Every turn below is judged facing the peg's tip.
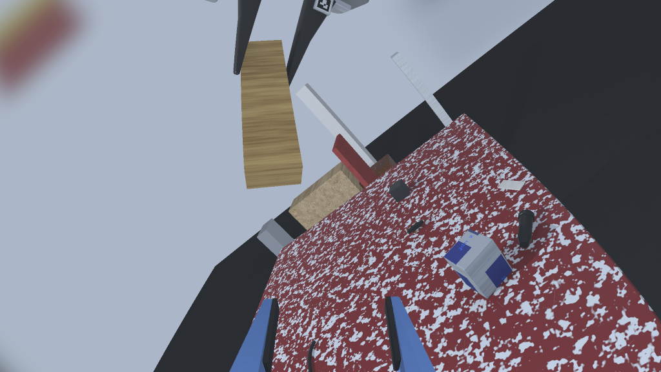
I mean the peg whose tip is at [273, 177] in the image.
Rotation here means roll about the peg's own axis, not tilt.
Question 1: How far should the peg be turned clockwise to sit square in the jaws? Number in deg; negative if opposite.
27

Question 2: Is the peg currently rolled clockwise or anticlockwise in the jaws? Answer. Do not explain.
Anticlockwise
